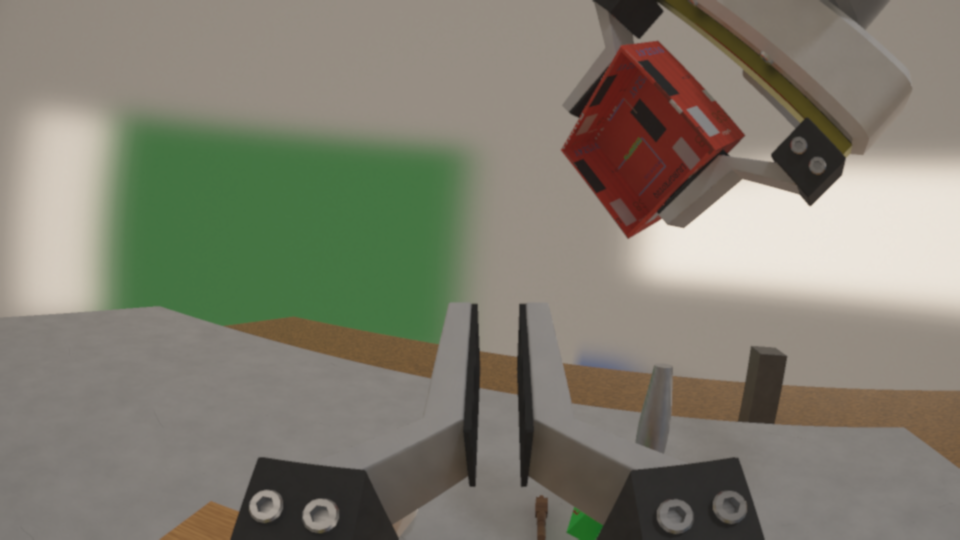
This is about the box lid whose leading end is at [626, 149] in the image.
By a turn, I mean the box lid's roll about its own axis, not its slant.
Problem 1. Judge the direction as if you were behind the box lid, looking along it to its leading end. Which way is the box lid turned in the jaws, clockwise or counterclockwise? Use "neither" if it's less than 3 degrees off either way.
counterclockwise

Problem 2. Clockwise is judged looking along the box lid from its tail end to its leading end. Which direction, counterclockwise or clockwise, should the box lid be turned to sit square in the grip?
clockwise
